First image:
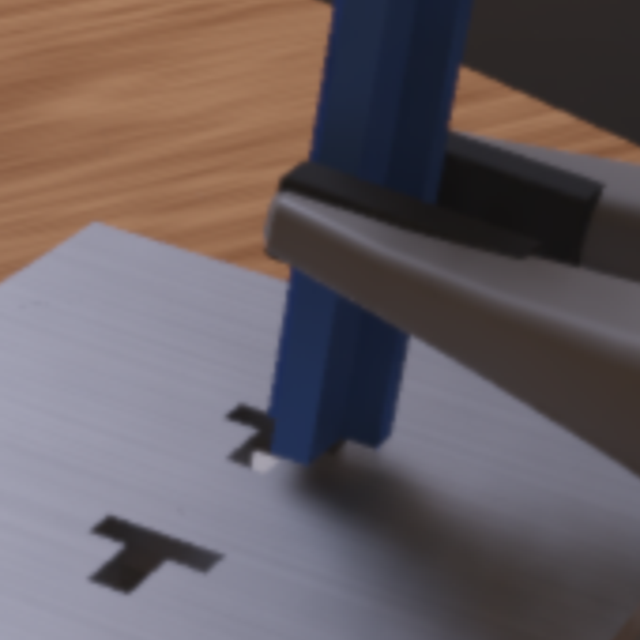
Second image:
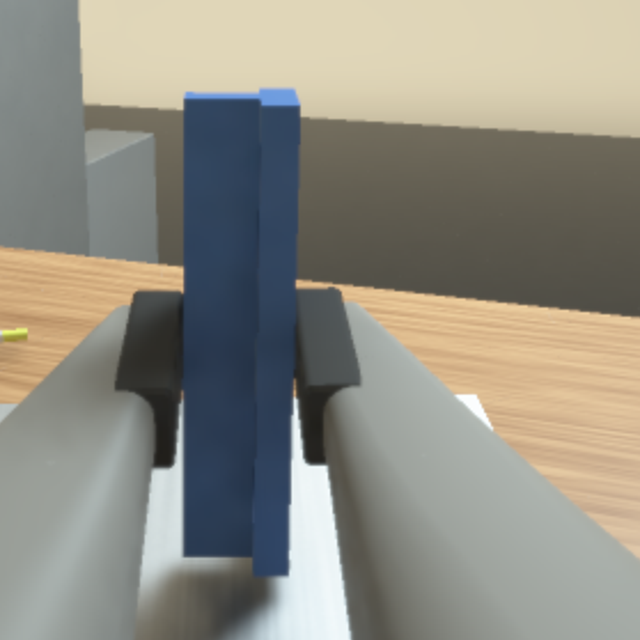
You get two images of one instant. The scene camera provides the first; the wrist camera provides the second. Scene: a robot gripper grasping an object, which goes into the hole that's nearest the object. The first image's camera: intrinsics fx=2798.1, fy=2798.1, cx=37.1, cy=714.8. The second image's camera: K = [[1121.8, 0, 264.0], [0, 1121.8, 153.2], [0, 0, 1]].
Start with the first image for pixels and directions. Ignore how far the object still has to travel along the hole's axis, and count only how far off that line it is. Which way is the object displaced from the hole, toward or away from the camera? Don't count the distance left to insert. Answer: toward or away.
toward

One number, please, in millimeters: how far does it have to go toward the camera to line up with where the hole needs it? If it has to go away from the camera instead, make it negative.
-1.8 mm

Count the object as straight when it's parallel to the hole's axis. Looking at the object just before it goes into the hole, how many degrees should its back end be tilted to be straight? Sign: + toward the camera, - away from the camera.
+2°

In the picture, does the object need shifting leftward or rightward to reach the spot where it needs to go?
It needs shifting leftward.

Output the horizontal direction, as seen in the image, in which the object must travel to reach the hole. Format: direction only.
left
